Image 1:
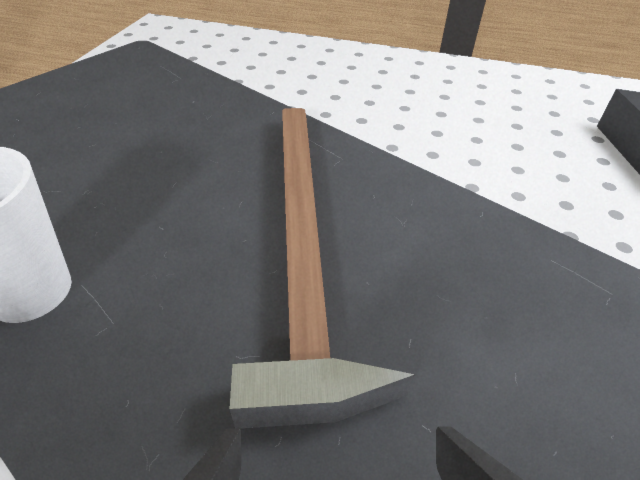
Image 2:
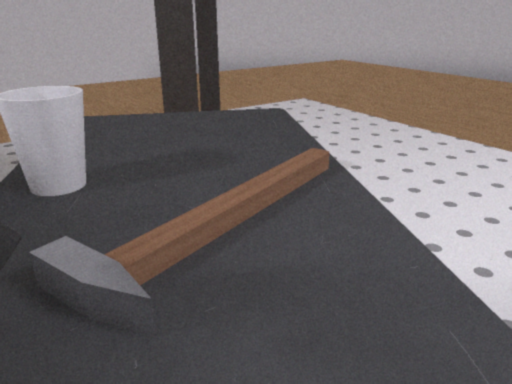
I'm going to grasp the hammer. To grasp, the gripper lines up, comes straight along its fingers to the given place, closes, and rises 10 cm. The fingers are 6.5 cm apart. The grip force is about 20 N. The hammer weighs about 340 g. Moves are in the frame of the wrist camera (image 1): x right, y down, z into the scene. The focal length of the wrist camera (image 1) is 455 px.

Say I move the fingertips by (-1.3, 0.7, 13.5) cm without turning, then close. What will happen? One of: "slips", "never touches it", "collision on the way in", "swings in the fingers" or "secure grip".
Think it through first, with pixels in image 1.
Open fingertips: (258, 361) and (361, 360)
Their height above the table: -3.1 cm
Way in: a finger hits the hammer at (232, 408).
Answer: collision on the way in
